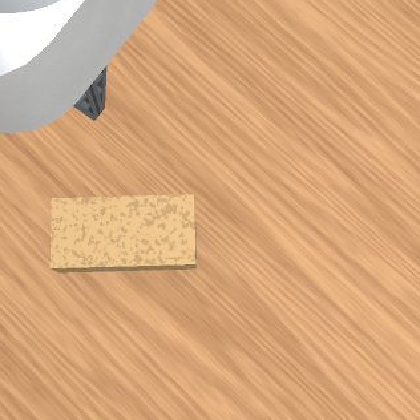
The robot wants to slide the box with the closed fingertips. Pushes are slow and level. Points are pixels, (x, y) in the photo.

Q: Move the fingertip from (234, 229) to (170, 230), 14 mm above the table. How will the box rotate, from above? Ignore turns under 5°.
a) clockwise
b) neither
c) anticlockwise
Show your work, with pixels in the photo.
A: In the photo, it goes mostly left.
The center of mass is at (125, 234).
The push's line passes through the center of mass.
Pushing left, through the center of mass, slides it with almost no turn.
Answer: b
